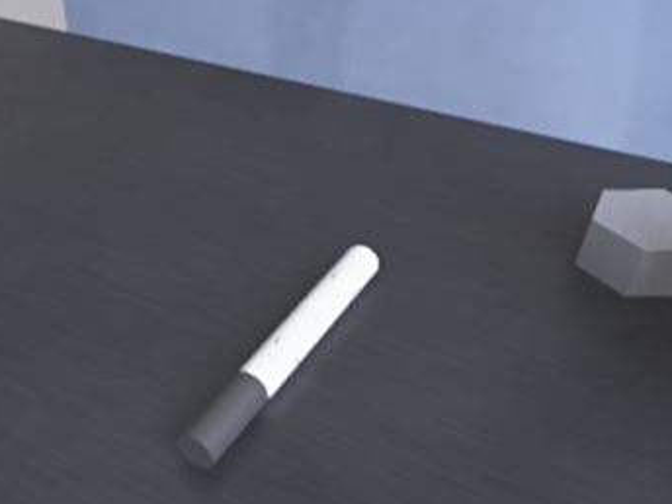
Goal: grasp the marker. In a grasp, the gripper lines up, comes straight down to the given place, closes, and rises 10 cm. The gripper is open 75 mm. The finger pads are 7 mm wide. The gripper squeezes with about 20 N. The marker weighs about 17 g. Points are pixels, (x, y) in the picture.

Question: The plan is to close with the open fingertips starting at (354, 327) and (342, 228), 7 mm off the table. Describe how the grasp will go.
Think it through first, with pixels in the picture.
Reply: Way in: clear.
The fingers overlap it by 9 mm from their tips.
They only catch its edge, so the first finger pushes it aside.
Answer: A finger catches its edge, and pushes it aside.
